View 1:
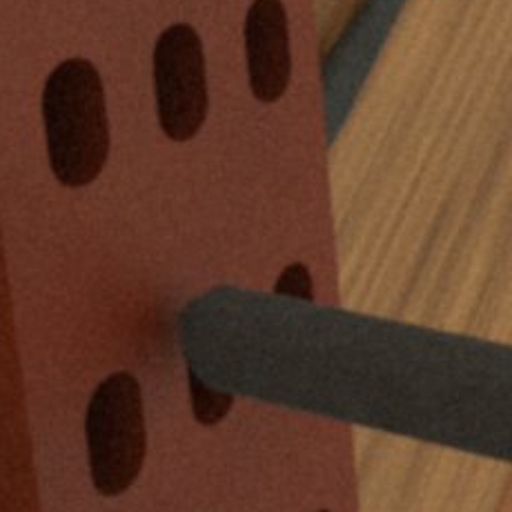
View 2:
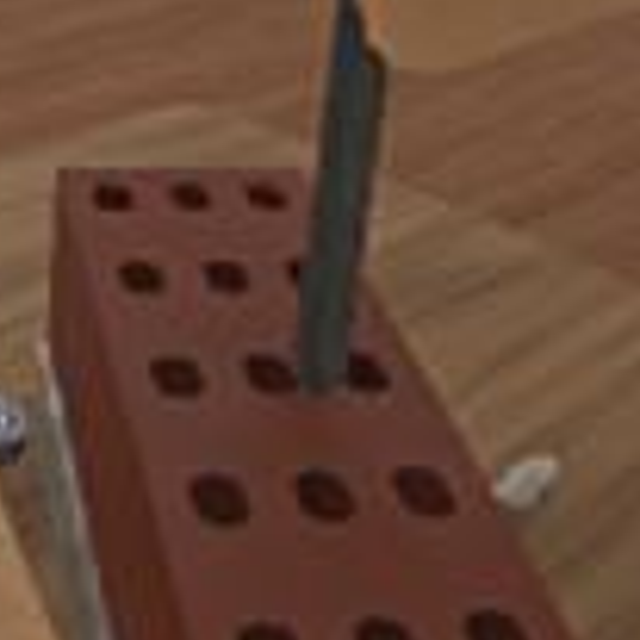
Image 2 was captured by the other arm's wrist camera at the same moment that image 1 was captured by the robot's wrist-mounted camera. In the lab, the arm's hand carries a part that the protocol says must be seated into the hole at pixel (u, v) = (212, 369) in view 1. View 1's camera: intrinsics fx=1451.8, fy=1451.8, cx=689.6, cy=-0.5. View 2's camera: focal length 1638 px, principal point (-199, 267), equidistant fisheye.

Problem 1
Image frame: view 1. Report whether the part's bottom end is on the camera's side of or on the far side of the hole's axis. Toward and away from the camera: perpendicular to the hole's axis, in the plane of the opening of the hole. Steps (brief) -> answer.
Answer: View 1: leading end at (192, 330), hole at (212, 369)
View 2: leading end at (314, 384), hole at (270, 374)
Let g be the gap along the axis, d the offset away from view 1's camera, and s the offset downward in view 1
s ≈ -4.2 mm
In view 1 it looks -3.4 mm out along the axis: 0.8 g + 0.6 d + 0.01 s = -3.4
In view 2 it looks 7.8 mm across the axis (right is positive): -0.97 d + 0.24 s = 7.8
Solving: g = 2.6 mm, d = -9.1 mm
Answer: Camera's side
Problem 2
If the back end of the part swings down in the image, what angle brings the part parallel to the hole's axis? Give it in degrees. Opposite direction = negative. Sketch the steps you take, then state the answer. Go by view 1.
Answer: Leading end at (192, 330)
30 mm back along its center line: (401, 378)
If it were straight, that would be at (404, 363)
The difference has a component of 15.1 px down in the image
At about 9.08 px/mm, that's 15.1 / 9.08 = 1.7 mm
Its back end leans asin(1.7 / 30) = 3° that way, so its leading end points up in the image
Answer: -3
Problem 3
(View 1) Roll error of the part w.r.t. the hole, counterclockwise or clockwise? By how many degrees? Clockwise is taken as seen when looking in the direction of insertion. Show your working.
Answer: Across its leading end, its midline runs from (188, 301) to (196, 358)
Matched to the hole, that would run from (190, 300) to (195, 359)
So it's rolled about 4° counterclockwise
Answer: 4° counterclockwise
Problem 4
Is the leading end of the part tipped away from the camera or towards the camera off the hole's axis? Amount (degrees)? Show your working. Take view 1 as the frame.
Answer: Leading end at (192, 330)
30 mm back along its center line: (401, 378)
If it were straight, that would be at (404, 363)
The difference has a component of 0.3 px towards the camera
At about 4.44 px/mm, that's 0.3 / 4.44 = 0.1 mm
Its back end leans asin(0.1 / 30) = 0° that way
Answer: 0°
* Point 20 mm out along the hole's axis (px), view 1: (346, 391)
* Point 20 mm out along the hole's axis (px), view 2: (283, 273)
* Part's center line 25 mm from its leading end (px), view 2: (334, 252)
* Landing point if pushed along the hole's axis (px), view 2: (312, 397)
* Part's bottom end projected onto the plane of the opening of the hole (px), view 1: (175, 327)
